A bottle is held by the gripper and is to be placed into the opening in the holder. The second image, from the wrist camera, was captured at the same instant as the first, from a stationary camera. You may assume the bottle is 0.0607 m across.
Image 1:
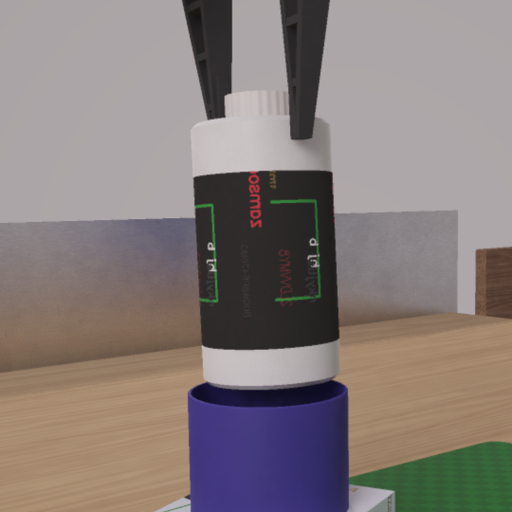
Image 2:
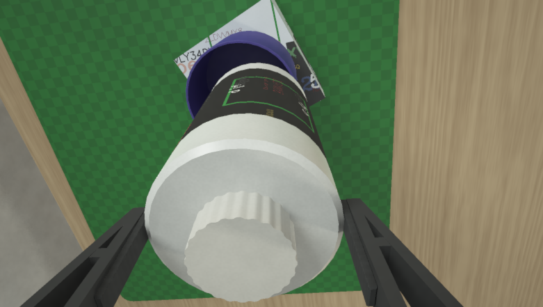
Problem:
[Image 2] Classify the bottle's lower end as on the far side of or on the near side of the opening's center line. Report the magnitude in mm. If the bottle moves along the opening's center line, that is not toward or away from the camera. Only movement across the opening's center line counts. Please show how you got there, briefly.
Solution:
Image 2: leading end at (258, 112), opening at (241, 99)
Image 1: leading end at (272, 378), opening at (268, 389)
Let g be the gap along the axis, d the offset away from image 2's camera, and s the offset to the right in image 2
s ≈ 12.2 mm
In image 2 it looks 3.1 mm out along the axis: 0.32 g + 0.94 d - 0.09 s = 3.1
In image 1 it looks 5.0 mm out along the axis: 0.98 g + 0.03 d + 0.21 s = 5.0
Solving: g = 2.4 mm, d = 3.7 mm
Final answer: Far side, 3.7 mm
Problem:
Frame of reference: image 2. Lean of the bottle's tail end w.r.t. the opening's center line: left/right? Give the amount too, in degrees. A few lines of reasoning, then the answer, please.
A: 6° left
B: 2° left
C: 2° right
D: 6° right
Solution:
Leading end at (258, 112)
50 mm back along its center line: (254, 147)
If it were straight, that would be at (249, 147)
The difference has a component of 4.5 px right
At about 2.11 px/mm, that's 4.5 / 2.11 = 2.1 mm
Its tail end leans asin(2.1 / 50) = 2° that way, so its leading end points left
Final answer: C
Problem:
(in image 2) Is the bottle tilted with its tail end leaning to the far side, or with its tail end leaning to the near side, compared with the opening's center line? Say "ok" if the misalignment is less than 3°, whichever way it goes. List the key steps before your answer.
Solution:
If it were straight, the bottle would be seen about 20° from end-on
It's seen about 19° from end-on
Its tail end leans 20 - 19 = 1° to the near side, so its leading end points to the far side
Final answer: ok
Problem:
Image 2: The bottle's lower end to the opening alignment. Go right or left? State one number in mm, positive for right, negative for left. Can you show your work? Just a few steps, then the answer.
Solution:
Leading end at (258, 112), opening at (241, 99)
Gap along the axis ≈ 2.4 mm
Pushed straight in, it lands at (258, 111)
Its miss has a component of 19.9 px right
Scale that way ≈ 1.64 px/mm
Offset = 19.9 / 1.64 = 12.1 mm
Final answer: -12.1
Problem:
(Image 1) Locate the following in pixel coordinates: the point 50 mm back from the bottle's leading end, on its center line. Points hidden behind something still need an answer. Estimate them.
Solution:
(267, 265)
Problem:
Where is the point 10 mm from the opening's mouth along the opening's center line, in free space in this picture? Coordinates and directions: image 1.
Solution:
(267, 366)
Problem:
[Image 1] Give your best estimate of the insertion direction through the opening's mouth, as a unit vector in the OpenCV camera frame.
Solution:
[0.01, 0.99, 0.10]
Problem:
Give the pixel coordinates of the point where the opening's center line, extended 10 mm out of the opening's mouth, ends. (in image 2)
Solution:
(239, 104)
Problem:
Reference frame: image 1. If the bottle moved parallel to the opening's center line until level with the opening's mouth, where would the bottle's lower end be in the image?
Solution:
(272, 383)
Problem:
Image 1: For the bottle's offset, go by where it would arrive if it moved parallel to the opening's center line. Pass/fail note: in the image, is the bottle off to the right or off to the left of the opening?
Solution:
Off to the right
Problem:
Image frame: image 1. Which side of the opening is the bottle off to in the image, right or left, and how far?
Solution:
Right, 2.1 mm
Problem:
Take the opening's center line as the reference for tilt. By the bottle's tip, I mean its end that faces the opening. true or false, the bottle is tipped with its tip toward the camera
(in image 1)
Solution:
true
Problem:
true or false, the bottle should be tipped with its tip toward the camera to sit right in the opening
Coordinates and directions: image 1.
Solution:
false
